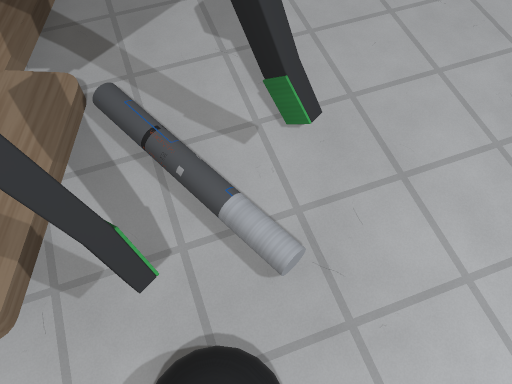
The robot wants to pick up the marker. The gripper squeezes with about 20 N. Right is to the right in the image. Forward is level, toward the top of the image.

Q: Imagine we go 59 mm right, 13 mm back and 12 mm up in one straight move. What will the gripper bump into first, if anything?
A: Nothing
